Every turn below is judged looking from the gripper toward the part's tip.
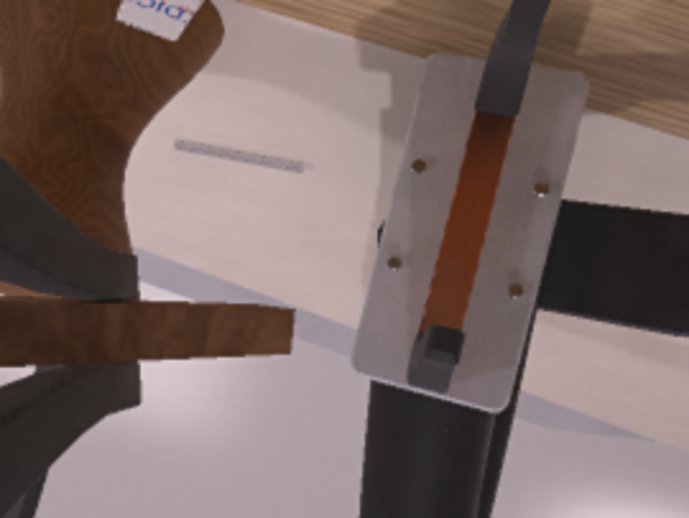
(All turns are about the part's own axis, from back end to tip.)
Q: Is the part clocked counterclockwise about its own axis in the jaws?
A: no

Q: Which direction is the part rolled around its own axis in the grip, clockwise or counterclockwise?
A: clockwise
